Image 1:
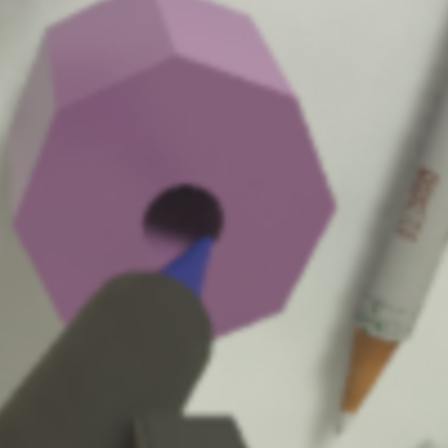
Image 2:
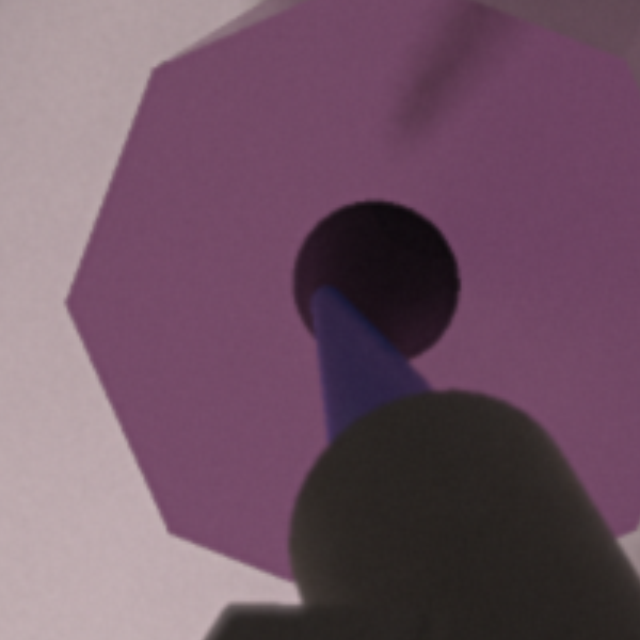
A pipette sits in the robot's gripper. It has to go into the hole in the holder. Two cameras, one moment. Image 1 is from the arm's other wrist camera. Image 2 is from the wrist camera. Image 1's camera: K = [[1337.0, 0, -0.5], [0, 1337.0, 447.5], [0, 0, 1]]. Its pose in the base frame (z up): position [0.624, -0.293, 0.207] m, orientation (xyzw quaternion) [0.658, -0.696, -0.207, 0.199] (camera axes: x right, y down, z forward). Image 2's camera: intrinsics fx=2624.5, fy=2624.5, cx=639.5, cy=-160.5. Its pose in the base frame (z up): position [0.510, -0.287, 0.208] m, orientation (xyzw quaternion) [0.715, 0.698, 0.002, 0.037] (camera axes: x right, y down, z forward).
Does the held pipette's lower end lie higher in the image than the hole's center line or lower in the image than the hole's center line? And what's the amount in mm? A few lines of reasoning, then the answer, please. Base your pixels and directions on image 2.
Tip at x=326, y=300, hole at x=376, y=283
Gap along the axis ≈ 6.3 mm
Pushed straight in, it lands at x=342, y=278
Its miss has a component of 4.7 px toward the top of the picture
Scale that way ≈ 15.0 px/mm
Offset = 4.7 / 15.0 = 0.3 mm
Answer: 0.3 mm higher

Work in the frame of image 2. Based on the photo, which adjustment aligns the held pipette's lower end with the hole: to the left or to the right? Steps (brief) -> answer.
Tip at x=326, y=300, hole at x=376, y=283
Gap along the axis ≈ 6.3 mm
Pushed straight in, it lands at x=342, y=278
Its miss has a component of 33.4 px to the left
Scale that way ≈ 15.07 px/mm
Offset = 33.4 / 15.07 = 2.2 mm
Answer: Right

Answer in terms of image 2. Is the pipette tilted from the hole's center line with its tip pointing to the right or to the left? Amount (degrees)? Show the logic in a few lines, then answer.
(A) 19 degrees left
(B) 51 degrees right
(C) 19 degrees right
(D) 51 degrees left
Tip at x=326, y=300
30 mm back along its center line: x=418, y=494
If it were straight, that would be at x=229, y=433
The difference has a component of 182.5 px to the right
At about 18.93 px/mm, that's 182.5 / 18.93 = 9.6 mm
Its tail end leans asin(9.6 / 30) = 19° that way, so its tip points to the left
Answer: A

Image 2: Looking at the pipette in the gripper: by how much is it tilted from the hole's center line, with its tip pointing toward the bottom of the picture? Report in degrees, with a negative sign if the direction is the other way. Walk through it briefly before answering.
Tip at x=326, y=300
30 mm back along its center line: x=418, y=494
If it were straight, that would be at x=229, y=433
The difference has a component of 69.0 px toward the bottom of the picture
At about 18.79 px/mm, that's 69.0 / 18.79 = 3.7 mm
Its tail end leans asin(3.7 / 30) = 7° that way, so its tip points toward the top of the picture
Answer: -7
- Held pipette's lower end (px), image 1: x=205, y=244
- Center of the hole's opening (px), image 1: x=183, y=222
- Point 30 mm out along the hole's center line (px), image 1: x=213, y=327
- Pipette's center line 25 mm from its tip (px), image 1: x=164, y=307
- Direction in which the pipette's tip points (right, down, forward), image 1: [0.32, -0.42, 0.85]
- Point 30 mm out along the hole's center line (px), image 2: x=293, y=407
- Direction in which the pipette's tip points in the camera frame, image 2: [-0.27, -0.18, 0.95]
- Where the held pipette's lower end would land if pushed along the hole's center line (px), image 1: x=199, y=224

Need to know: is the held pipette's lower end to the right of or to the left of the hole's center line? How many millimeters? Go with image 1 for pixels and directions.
2.0 mm right

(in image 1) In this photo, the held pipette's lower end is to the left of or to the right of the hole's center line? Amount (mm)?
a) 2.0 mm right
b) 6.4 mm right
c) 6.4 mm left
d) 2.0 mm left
a

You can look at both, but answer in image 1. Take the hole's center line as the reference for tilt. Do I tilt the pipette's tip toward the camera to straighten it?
Yes.

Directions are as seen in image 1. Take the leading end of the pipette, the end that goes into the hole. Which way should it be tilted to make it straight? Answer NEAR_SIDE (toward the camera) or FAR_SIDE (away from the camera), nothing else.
NEAR_SIDE
